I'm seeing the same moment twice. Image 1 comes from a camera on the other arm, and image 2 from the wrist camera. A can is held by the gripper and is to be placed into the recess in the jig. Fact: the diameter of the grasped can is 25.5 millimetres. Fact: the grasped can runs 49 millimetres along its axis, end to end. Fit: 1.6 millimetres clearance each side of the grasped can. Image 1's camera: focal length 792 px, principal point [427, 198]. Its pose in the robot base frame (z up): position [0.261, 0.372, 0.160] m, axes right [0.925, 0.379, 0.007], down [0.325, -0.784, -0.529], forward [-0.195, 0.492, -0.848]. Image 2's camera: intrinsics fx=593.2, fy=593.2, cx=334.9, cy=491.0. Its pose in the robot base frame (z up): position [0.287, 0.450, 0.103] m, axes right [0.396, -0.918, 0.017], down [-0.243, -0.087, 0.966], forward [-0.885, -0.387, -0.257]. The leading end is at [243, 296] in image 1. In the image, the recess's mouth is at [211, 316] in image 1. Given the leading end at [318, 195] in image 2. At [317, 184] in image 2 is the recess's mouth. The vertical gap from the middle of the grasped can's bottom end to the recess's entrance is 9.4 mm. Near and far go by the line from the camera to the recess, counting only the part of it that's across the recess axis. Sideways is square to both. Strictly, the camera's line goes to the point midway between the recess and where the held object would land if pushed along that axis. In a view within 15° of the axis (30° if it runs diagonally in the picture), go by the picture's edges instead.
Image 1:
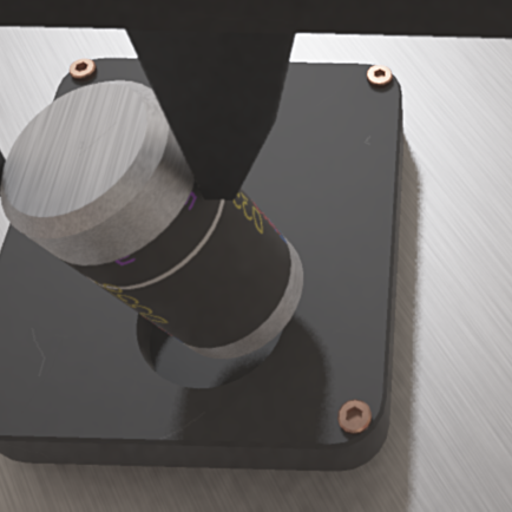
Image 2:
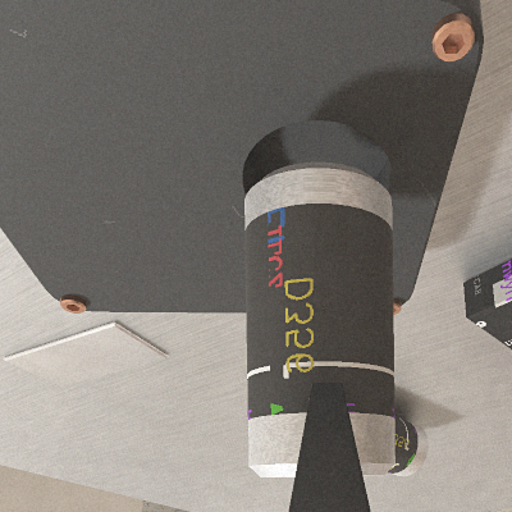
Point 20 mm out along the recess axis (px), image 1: [185, 269]
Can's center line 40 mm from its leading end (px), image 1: [114, 182]
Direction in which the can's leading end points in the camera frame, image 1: [0.27, 0.51, 0.82]
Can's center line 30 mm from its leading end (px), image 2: [320, 368]
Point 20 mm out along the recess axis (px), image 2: [319, 276]
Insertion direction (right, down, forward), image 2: [-0.02, -0.97, 0.26]
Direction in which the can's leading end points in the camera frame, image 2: [-0.01, -1.00, -0.02]
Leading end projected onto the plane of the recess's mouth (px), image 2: [317, 150]
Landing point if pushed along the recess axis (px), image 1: [252, 316]
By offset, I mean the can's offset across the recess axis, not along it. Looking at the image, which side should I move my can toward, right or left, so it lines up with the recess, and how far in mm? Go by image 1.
Left, 6.8 mm
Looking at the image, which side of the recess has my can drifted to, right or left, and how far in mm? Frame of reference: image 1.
Right, 6.8 mm
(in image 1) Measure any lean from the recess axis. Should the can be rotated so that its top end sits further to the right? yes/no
yes
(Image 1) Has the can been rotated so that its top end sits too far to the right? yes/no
no
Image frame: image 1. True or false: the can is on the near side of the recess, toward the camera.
True
